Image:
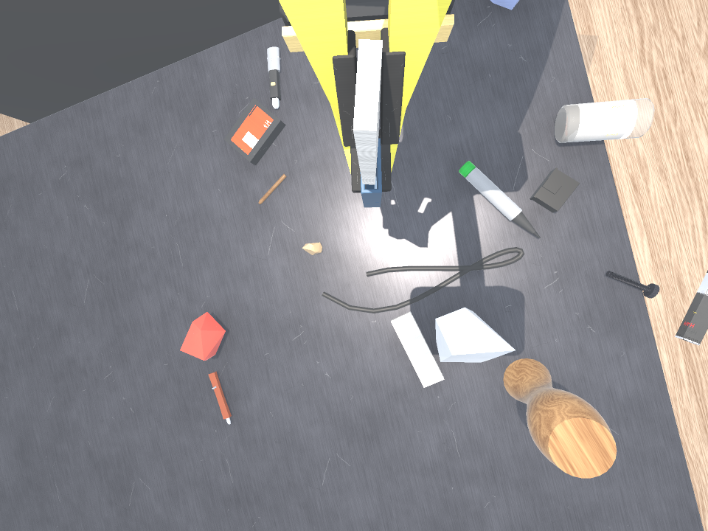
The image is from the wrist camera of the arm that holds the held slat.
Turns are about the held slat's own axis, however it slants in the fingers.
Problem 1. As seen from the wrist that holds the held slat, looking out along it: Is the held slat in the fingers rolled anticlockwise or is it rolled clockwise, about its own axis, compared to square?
Clockwise

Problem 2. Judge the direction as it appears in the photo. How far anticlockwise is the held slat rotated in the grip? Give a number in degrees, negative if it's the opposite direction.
-6
